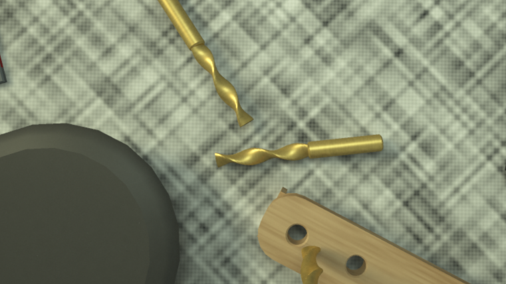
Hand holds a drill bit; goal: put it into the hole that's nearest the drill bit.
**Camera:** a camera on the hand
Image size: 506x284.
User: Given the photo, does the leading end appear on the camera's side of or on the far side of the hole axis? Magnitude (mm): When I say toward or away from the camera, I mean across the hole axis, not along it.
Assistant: far side, 6 mm
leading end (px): [311, 250]
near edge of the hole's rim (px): [297, 225]
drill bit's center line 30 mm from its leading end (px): [312, 278]
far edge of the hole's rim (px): [297, 245]
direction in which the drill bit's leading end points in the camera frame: [-0.01, 0.01, 1.00]
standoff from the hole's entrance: 3 mm
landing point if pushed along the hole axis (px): [311, 247]
